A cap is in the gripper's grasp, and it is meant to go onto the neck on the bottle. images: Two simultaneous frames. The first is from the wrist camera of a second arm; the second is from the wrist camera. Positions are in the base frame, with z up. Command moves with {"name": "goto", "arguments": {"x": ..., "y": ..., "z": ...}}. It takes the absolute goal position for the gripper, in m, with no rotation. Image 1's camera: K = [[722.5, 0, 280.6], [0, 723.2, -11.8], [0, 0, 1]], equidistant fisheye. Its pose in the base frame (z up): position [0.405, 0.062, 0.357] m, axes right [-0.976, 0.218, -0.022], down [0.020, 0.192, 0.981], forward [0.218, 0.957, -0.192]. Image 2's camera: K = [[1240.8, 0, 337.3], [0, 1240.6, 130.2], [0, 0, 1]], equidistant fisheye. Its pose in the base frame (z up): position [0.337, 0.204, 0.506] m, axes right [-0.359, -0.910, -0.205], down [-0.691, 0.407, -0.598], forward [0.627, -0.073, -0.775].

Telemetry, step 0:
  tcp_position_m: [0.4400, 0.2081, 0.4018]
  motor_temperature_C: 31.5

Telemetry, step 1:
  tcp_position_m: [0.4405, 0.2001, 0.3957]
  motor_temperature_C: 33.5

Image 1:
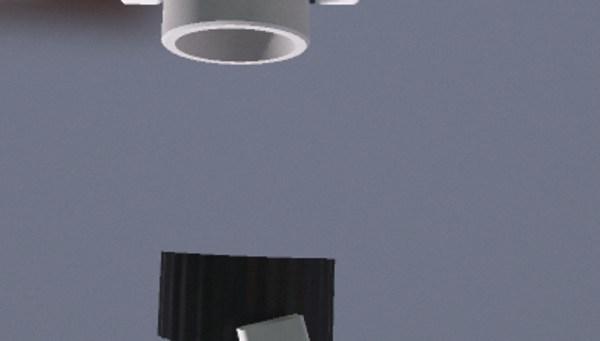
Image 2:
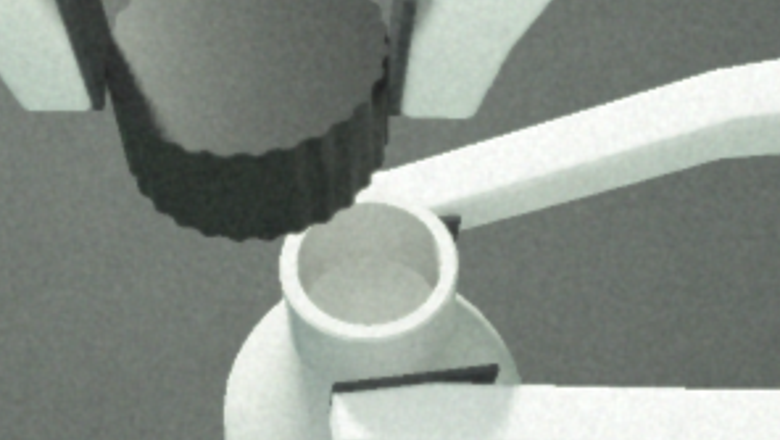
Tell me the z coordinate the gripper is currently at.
0.3957 m
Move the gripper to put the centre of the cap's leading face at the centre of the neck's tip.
{"name": "goto", "arguments": {"x": 0.4418, "y": 0.1918, "z": 0.3545}}
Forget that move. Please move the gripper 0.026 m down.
{"name": "goto", "arguments": {"x": 0.4405, "y": 0.2001, "z": 0.3697}}
